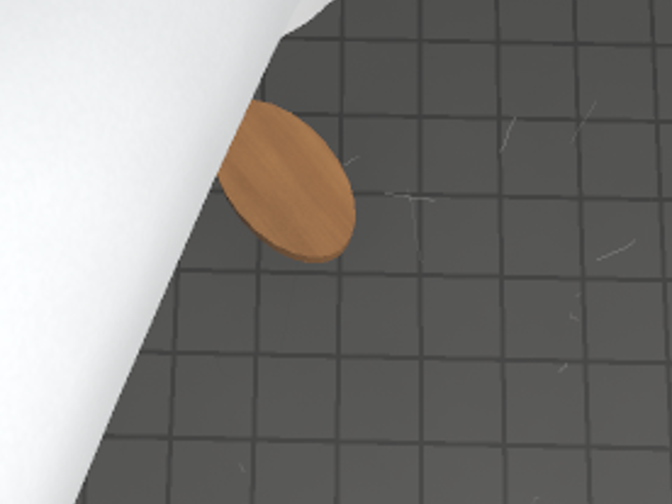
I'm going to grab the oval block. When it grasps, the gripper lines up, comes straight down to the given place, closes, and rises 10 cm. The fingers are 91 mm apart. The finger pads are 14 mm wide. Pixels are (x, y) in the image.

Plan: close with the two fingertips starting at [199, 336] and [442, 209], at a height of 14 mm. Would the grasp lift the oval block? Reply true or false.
false
